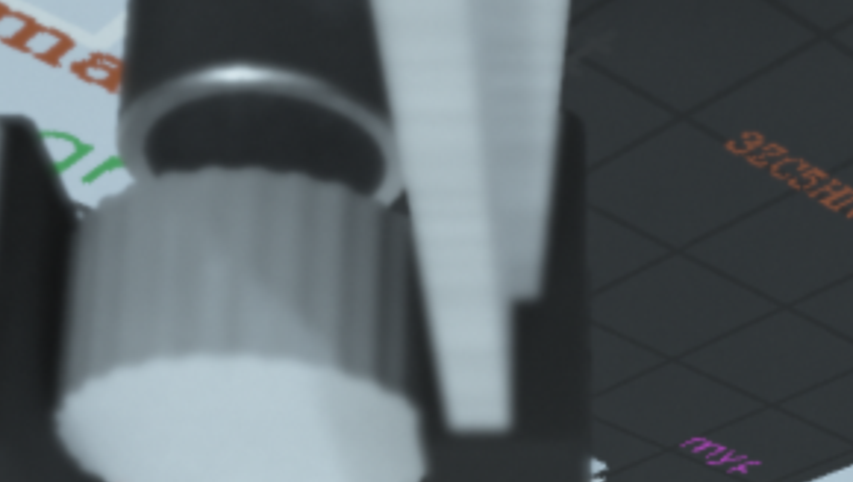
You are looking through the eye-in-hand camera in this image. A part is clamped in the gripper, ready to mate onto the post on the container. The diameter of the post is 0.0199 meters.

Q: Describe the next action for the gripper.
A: It's lined up and straight, so slide it straight on.

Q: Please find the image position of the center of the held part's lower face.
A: (259,268)

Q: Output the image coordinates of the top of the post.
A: (266,161)

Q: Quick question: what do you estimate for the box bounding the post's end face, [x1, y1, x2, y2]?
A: [115, 75, 412, 237]

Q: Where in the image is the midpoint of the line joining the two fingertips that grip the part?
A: (279,435)

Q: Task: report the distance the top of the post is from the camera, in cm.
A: 14.7 cm

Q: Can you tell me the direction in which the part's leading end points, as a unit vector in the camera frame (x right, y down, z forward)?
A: [-0.02, -0.94, 0.35]

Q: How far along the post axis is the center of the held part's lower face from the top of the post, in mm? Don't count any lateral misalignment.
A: 8.4 mm

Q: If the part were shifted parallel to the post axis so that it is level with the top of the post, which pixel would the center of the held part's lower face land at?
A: (265,159)

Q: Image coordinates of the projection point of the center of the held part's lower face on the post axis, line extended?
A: (260,270)

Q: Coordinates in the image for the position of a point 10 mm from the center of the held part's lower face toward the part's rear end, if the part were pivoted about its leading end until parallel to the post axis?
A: (252,404)
